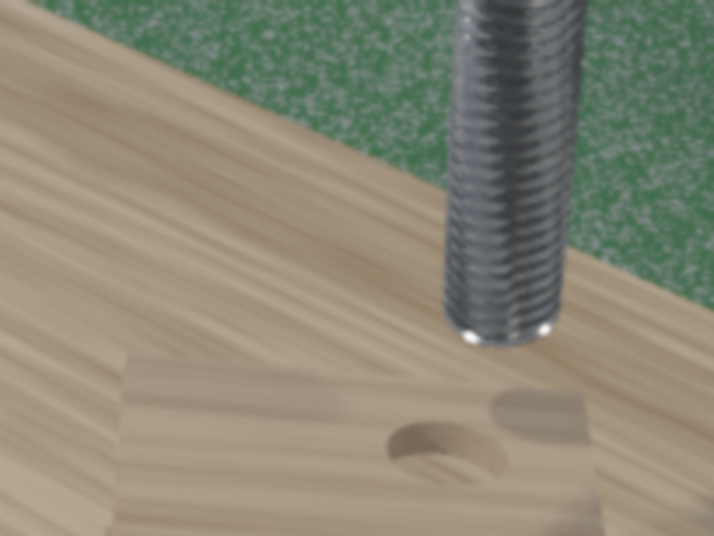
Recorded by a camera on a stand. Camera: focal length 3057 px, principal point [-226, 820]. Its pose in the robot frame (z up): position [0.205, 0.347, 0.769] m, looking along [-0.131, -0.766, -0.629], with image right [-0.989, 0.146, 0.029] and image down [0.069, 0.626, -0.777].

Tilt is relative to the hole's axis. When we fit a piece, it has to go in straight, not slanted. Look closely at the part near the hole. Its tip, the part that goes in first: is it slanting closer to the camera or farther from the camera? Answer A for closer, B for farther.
B
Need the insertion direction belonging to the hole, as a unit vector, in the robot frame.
[0.00, 0.00, -1.00]
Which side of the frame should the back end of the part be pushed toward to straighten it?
Right
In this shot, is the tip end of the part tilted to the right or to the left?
It's tilted to the right.
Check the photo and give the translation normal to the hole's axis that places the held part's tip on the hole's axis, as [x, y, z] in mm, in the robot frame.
[8.0, 7.7, 0.0]
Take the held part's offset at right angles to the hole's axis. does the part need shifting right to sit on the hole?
no
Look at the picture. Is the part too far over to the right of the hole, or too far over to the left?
right
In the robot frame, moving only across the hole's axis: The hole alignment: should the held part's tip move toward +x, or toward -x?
+x
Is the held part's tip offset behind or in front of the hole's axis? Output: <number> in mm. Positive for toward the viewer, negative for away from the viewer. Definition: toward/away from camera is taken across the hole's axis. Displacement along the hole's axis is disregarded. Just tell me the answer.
-10
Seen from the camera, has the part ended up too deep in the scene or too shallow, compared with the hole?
Too deep
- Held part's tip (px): [501, 310]
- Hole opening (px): [446, 453]
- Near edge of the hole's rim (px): [440, 484]
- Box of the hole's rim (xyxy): [386, 421, 507, 486]
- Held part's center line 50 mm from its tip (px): [516, 68]
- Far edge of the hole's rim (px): [453, 422]
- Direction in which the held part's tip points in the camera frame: [0.14, 0.62, 0.77]
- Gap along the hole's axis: 23 mm
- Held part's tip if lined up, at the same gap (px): [469, 336]
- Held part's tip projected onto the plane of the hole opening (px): [477, 426]
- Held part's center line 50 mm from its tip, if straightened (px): [558, 28]
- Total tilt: 15.6°
